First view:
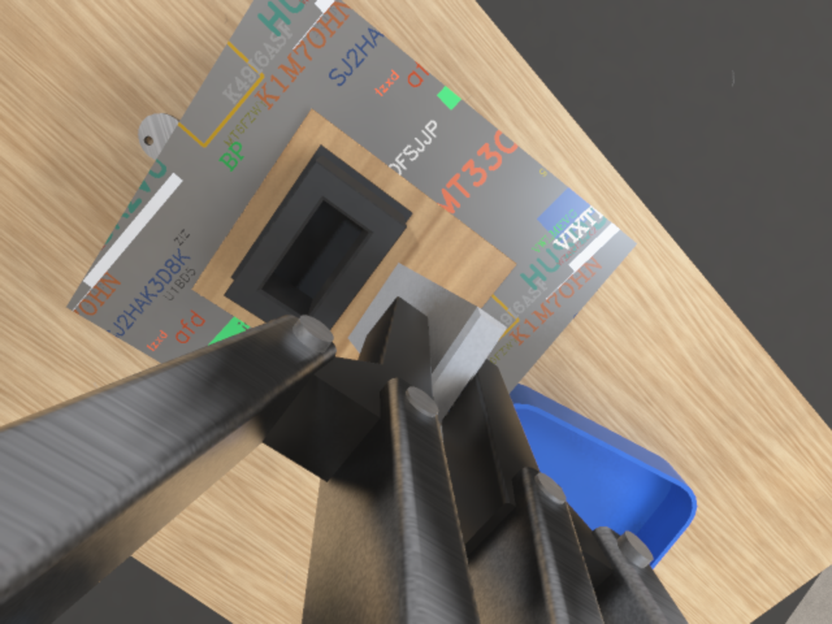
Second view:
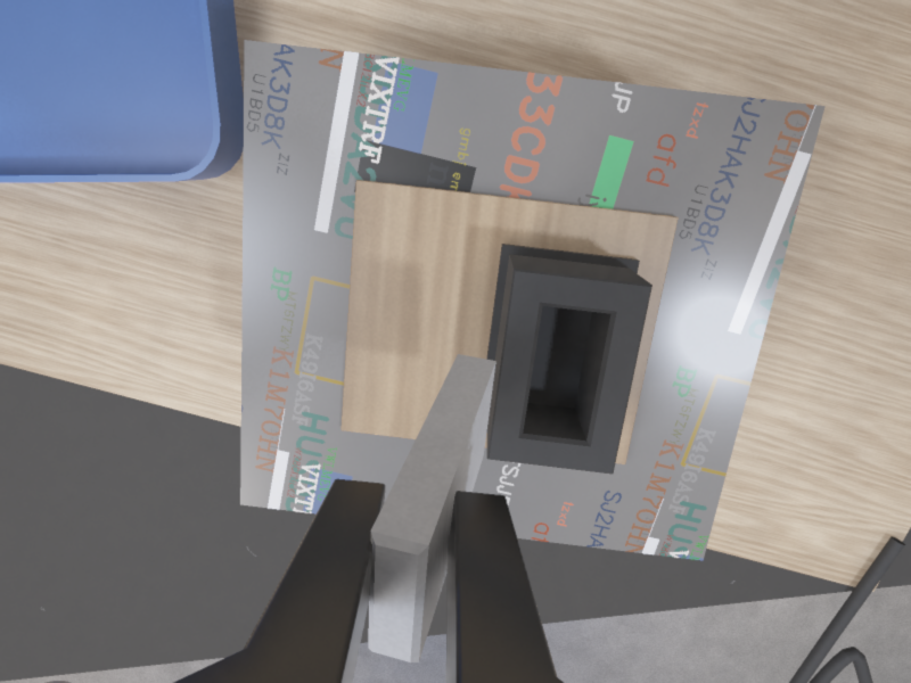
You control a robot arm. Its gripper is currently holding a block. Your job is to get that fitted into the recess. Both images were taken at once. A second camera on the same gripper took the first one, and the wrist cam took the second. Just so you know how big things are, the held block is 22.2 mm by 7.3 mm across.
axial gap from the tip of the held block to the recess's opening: 12 mm

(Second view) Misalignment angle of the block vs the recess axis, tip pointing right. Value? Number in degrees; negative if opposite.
13

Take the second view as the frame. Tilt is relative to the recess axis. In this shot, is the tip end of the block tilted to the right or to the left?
It's tilted to the right.
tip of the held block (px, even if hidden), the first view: [383, 307]
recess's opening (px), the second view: [566, 377]

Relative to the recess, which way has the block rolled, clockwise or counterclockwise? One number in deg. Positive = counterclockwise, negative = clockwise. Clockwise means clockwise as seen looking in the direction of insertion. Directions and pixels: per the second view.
0
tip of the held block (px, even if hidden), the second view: [472, 404]
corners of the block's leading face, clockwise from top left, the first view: [398, 267], [414, 278], [369, 346], [352, 335]
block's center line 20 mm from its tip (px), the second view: [447, 468]
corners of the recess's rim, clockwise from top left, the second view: [543, 306], [611, 314], [587, 442], [523, 435]
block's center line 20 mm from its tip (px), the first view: [408, 328]
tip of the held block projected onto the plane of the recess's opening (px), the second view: [473, 382]
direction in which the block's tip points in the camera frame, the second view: [0.23, -0.45, 0.86]
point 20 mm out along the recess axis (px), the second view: [580, 414]
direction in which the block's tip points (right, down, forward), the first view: [-0.32, -0.24, 0.92]

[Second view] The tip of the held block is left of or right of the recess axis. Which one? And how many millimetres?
20 mm left

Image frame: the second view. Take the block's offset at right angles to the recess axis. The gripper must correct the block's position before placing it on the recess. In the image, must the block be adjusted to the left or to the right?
To the right

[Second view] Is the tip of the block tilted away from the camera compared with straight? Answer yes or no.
no

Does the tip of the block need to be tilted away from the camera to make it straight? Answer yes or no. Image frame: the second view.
yes
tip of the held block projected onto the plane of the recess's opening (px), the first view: [383, 292]
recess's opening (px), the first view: [314, 261]
